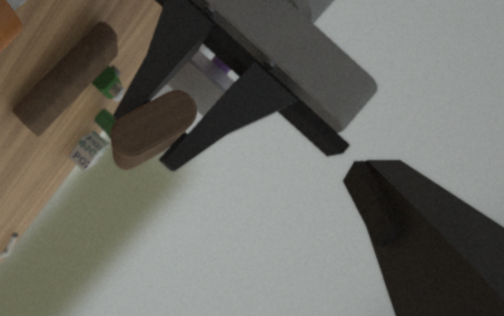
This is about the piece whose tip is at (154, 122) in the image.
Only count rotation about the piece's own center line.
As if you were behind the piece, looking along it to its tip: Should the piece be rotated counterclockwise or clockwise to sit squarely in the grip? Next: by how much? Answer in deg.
18° clockwise
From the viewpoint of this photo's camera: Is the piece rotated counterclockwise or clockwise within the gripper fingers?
Clockwise
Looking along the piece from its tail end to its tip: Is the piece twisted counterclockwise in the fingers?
Yes
